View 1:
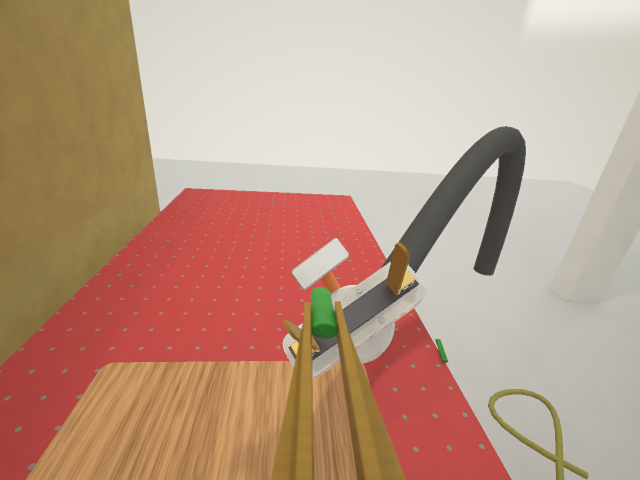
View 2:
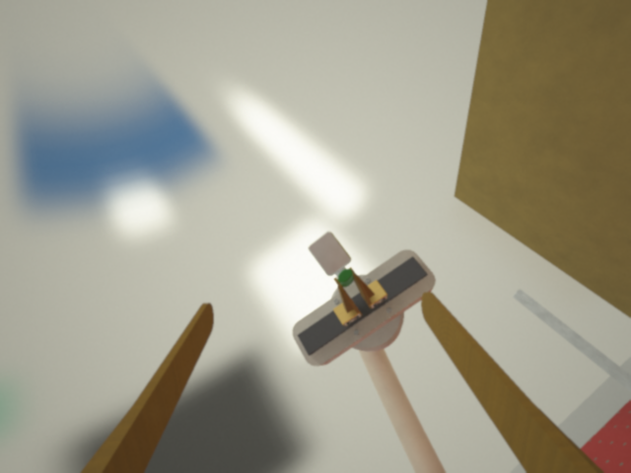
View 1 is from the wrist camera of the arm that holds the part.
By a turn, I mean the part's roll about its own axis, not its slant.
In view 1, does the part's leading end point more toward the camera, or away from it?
away
